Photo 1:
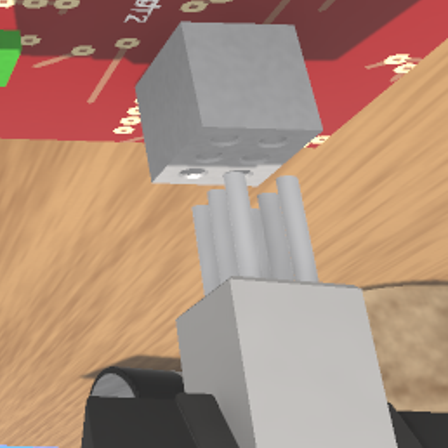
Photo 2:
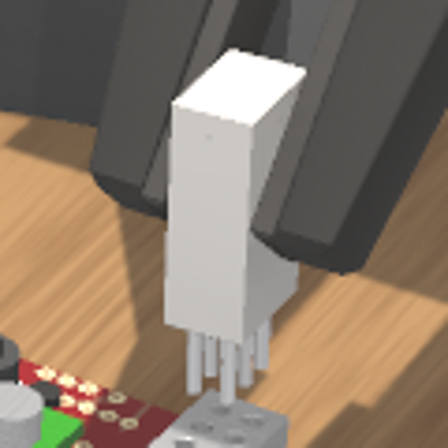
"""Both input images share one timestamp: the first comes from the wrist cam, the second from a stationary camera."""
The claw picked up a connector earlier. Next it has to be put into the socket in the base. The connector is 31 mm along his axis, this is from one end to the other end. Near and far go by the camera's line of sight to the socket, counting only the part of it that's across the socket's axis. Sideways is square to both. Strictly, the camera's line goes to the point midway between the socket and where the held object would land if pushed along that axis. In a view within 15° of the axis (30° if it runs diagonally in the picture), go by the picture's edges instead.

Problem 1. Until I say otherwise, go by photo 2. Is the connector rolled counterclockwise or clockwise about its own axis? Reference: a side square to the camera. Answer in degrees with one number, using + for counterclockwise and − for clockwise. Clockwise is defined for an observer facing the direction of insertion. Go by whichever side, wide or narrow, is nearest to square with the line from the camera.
-25

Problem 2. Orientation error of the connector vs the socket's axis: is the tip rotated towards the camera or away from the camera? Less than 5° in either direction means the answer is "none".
none

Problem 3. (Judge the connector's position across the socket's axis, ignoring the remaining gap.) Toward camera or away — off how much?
3.2 mm away from the camera.

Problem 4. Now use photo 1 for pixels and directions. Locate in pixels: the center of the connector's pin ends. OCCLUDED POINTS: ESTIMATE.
(242, 193)

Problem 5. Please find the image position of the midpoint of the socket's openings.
(231, 158)

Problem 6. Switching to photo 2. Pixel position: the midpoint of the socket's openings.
(219, 431)

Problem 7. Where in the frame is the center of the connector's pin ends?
(227, 378)

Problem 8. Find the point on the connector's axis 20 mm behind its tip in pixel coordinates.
(235, 188)

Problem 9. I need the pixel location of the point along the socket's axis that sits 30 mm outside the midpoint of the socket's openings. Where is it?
(246, 150)

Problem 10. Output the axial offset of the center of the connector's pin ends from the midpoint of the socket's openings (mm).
3.8

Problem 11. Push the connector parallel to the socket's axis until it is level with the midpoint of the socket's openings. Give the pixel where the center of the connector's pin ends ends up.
(223, 413)

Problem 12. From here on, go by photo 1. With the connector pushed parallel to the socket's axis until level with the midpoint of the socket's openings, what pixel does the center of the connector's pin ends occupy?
(231, 143)
